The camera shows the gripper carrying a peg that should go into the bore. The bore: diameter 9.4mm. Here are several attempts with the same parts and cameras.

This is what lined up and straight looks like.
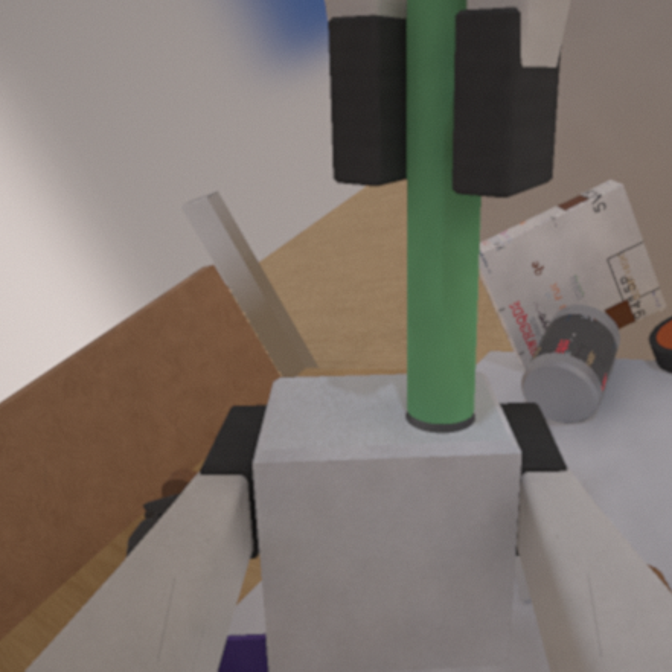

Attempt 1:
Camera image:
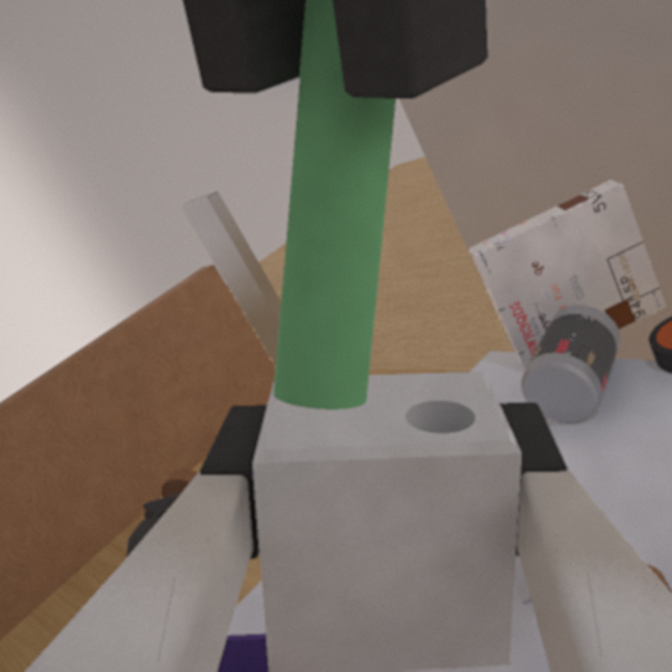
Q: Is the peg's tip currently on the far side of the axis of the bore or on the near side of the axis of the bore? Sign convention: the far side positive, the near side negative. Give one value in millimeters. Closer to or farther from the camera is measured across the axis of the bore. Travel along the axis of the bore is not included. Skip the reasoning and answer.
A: -23
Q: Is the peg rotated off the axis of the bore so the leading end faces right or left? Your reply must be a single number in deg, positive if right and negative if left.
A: -6
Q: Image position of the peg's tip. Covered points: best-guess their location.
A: (320, 396)
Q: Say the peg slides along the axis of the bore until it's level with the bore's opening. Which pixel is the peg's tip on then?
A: (325, 520)

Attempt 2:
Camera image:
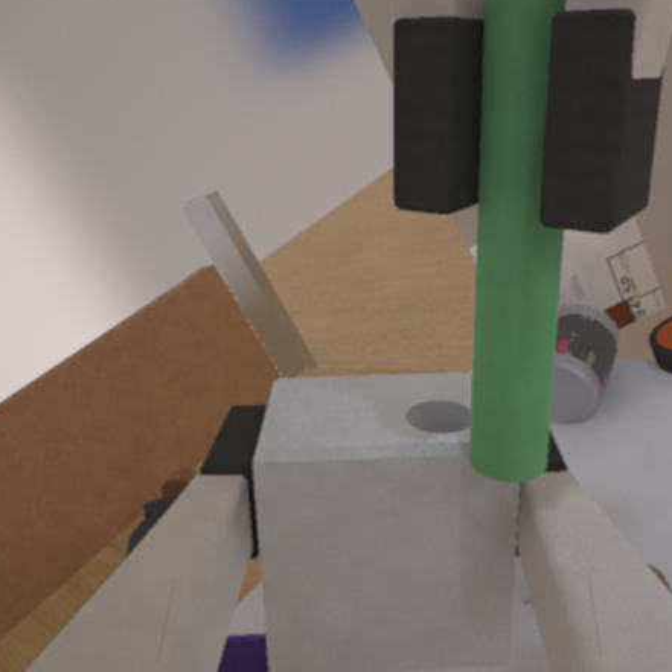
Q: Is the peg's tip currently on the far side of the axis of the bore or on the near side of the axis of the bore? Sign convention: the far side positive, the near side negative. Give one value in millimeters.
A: -11
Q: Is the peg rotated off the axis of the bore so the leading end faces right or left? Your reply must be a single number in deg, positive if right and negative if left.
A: 0
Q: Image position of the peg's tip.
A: (507, 460)
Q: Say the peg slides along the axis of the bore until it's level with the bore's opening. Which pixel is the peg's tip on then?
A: (507, 462)

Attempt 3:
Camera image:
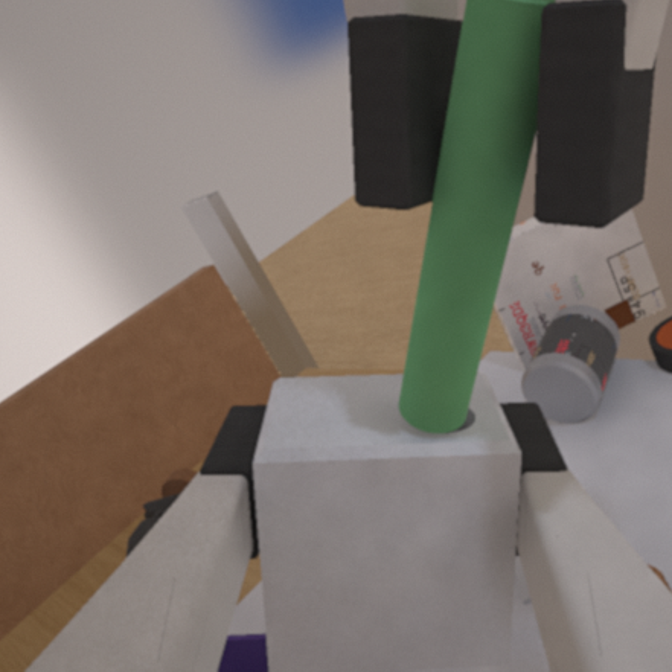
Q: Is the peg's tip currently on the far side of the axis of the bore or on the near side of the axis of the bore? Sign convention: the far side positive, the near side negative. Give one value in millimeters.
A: -2
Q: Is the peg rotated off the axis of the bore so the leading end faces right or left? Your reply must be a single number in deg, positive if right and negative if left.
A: -8
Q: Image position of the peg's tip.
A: (432, 408)
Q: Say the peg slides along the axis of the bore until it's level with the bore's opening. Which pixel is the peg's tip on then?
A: (432, 423)

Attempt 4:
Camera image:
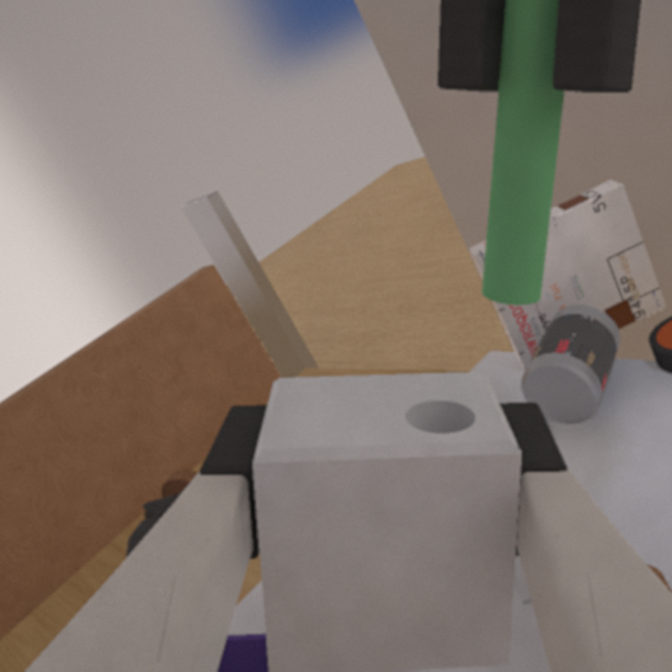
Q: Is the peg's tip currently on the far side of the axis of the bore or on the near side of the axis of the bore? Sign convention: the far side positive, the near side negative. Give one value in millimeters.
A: 19
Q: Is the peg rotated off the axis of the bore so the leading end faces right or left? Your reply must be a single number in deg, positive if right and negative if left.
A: -3
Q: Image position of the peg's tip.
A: (511, 294)
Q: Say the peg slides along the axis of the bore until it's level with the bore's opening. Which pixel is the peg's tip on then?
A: (507, 363)

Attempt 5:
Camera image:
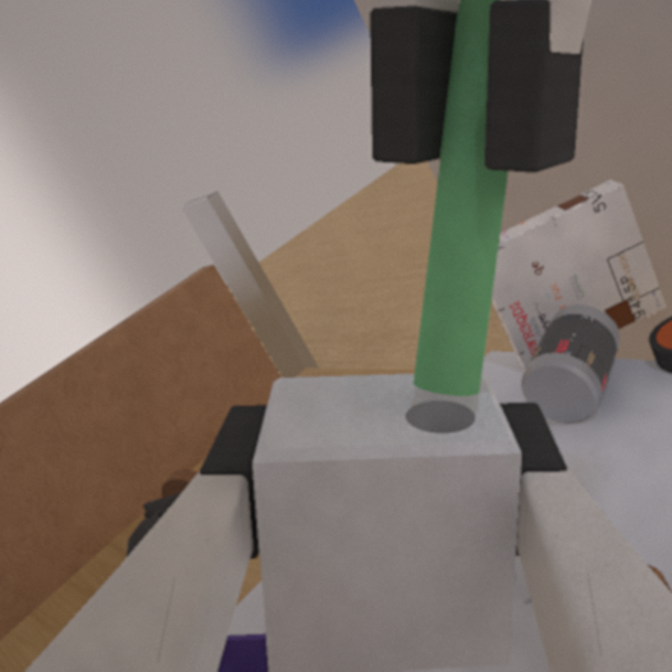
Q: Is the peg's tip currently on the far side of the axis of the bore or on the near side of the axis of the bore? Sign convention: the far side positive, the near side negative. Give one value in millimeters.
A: 1
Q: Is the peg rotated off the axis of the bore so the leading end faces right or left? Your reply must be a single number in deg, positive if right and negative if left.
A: -6
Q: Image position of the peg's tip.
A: (446, 387)
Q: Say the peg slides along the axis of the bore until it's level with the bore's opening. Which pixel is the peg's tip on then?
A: (445, 411)
